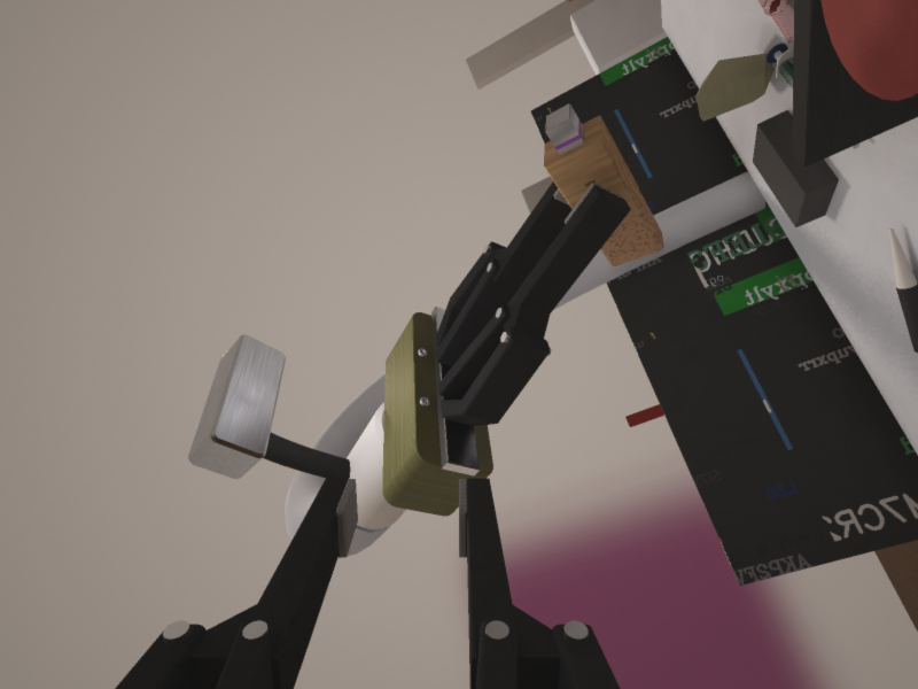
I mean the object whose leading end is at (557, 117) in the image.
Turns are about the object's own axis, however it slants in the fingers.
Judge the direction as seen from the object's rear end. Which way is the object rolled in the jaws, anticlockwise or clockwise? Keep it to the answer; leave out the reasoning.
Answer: Anticlockwise
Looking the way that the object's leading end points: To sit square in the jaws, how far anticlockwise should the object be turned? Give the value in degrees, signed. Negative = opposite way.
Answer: -16
